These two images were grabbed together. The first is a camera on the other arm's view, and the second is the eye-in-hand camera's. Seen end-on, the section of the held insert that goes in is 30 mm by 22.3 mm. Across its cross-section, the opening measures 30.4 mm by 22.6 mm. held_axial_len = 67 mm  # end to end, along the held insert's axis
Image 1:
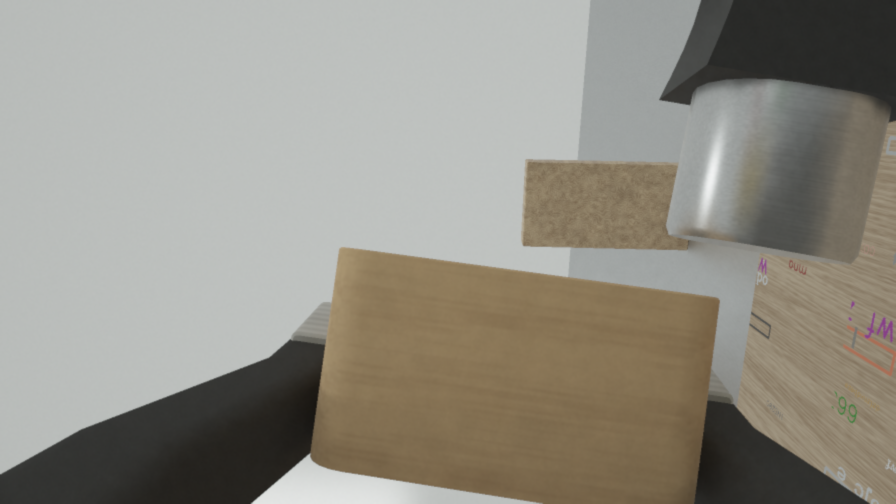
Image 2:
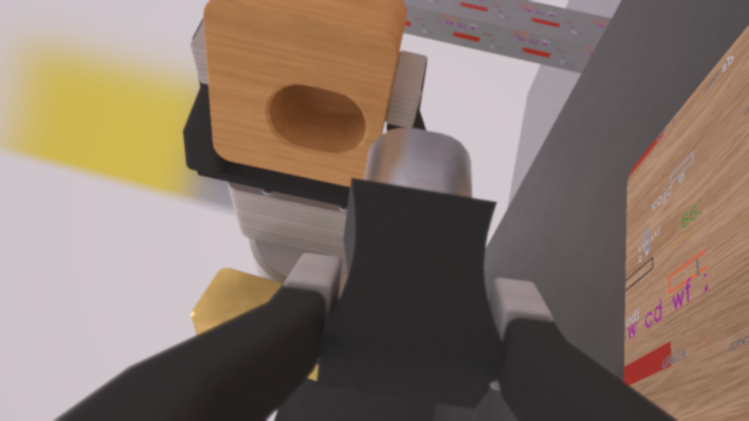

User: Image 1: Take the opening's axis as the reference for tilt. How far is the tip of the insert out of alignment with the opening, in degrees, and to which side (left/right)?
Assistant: 4 degrees, left

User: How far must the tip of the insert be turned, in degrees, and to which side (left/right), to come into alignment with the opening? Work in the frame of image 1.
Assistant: 4 degrees, right

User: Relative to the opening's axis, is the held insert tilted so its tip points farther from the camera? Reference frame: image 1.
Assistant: Yes

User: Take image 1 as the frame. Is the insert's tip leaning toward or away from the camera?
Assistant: It's leaning away from the camera.

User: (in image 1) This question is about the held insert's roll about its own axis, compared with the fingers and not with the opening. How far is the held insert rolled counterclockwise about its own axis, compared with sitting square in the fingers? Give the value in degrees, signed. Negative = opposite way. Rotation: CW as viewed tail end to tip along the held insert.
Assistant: -5

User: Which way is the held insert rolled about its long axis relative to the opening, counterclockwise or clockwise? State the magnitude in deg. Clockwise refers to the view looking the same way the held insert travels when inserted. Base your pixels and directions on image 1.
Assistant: 1° counterclockwise

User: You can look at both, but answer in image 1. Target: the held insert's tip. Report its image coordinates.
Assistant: (755, 249)

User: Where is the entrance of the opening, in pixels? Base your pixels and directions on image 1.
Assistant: (557, 278)

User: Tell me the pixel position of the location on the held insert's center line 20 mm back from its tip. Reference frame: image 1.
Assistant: (780, 131)

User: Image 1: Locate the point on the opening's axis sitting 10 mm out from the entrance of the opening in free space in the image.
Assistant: (565, 220)

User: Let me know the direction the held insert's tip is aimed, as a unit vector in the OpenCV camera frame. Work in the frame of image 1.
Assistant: [-0.18, 0.98, 0.06]

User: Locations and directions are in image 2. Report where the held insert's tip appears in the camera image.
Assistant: (419, 158)

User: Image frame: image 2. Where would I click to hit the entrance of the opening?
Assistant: (316, 122)

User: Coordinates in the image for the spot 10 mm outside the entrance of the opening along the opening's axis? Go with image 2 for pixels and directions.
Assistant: (309, 140)

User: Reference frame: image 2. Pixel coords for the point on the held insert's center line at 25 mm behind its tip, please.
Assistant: (415, 222)

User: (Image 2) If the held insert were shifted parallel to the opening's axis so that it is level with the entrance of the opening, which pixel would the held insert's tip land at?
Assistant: (421, 140)

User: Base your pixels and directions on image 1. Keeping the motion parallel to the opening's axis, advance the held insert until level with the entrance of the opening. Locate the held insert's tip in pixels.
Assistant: (748, 304)

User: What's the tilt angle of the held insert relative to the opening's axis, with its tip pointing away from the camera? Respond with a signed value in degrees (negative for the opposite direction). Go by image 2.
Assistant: -4

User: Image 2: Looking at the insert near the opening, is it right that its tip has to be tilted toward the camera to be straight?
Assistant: No

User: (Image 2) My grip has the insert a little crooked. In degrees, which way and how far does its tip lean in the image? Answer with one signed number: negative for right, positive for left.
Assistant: 3°
